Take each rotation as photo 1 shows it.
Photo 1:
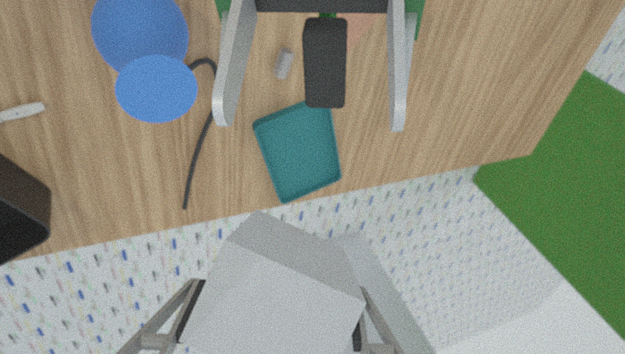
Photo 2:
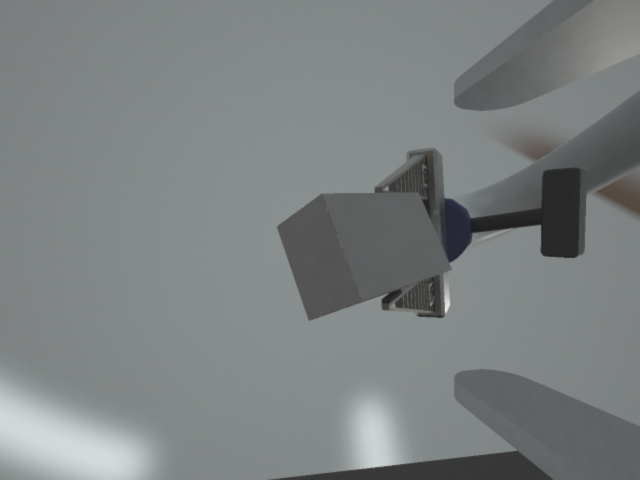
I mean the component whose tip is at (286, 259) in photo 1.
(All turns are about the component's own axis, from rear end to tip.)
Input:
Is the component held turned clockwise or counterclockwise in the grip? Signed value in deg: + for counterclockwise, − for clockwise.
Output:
-22

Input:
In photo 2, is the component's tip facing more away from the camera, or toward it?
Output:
Toward
